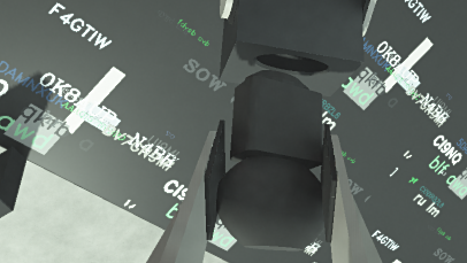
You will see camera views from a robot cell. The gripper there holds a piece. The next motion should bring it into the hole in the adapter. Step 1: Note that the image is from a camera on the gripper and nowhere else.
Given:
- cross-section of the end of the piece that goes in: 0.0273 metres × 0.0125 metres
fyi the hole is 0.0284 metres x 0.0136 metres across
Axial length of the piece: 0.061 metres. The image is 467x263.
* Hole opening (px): (292, 65)
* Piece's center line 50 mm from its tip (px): (275, 212)
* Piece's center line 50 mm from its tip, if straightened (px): (275, 212)
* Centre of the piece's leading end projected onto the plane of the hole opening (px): (280, 61)

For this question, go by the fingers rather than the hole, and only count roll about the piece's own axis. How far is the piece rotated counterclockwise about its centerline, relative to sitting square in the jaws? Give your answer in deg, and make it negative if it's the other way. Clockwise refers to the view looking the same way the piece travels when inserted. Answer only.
-30

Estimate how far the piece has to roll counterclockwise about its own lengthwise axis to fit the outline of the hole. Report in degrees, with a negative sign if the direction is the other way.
15

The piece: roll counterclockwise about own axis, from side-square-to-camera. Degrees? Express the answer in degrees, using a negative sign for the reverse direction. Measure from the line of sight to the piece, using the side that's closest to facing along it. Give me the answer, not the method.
-30

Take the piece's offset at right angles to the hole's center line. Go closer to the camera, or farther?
Farther.
